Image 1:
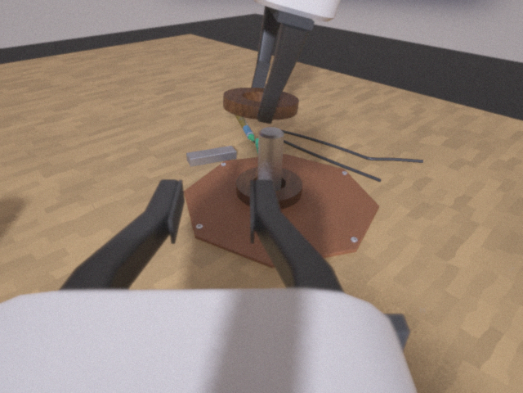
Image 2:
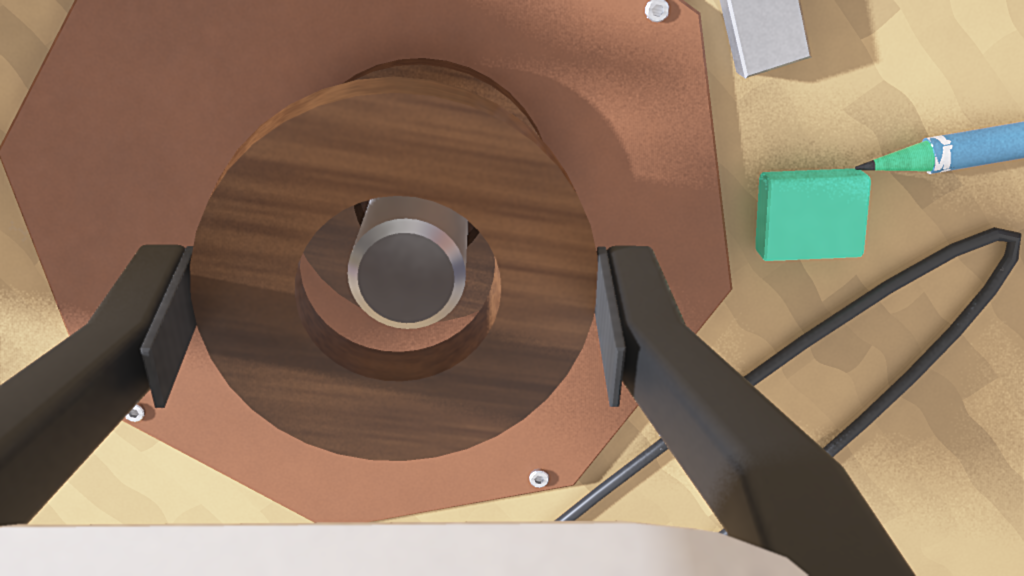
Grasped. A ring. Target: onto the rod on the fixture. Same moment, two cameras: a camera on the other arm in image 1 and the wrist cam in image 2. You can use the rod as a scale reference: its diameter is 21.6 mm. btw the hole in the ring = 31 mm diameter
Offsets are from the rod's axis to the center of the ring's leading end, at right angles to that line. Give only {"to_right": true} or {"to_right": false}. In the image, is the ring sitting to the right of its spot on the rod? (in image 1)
{"to_right": false}

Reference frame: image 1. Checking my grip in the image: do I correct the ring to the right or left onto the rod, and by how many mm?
Right, 10 mm

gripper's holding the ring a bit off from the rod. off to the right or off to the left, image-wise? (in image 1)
to the left

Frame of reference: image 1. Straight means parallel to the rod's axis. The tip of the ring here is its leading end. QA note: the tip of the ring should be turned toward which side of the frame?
Right

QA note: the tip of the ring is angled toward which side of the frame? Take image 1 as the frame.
Left

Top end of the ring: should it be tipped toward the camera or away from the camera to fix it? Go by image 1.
toward

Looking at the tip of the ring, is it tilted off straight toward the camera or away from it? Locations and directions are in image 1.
Toward

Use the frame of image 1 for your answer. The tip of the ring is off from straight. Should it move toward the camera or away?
away

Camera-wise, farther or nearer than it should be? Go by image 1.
Nearer
